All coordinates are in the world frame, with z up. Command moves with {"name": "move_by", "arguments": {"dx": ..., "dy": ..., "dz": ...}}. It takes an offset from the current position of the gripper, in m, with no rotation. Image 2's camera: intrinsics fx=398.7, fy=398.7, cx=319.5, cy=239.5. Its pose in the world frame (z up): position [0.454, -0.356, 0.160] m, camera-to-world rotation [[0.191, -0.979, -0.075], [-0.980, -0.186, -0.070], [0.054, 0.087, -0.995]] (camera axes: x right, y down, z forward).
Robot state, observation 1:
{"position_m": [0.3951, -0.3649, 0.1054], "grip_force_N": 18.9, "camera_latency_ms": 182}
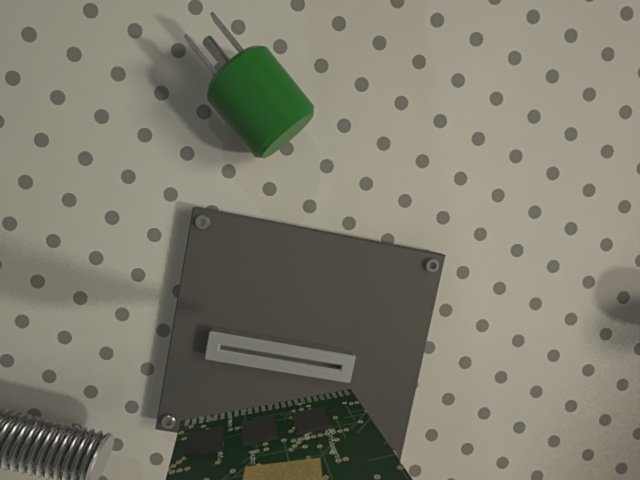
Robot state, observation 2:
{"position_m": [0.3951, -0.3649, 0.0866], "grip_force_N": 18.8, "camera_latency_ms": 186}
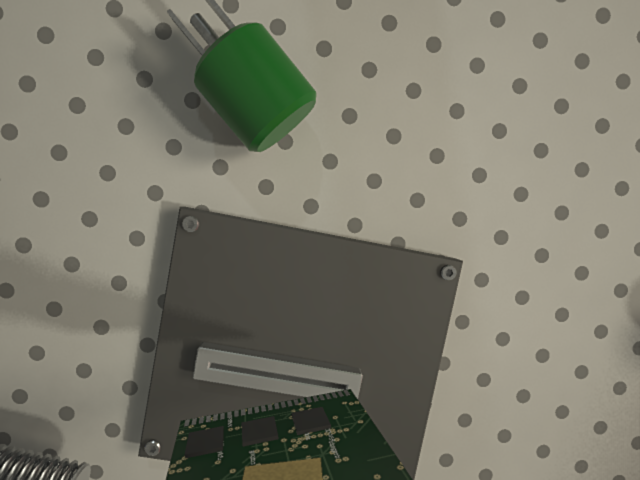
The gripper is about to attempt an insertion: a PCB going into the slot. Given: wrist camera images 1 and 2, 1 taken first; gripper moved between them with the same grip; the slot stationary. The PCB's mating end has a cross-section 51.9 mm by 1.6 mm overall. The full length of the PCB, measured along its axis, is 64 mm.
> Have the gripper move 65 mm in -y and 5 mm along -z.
{"name": "move_by", "arguments": {"dx": 0.0000, "dy": -0.0650, "dz": -0.0050}}

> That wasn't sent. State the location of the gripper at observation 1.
[0.3951, -0.3649, 0.1054]
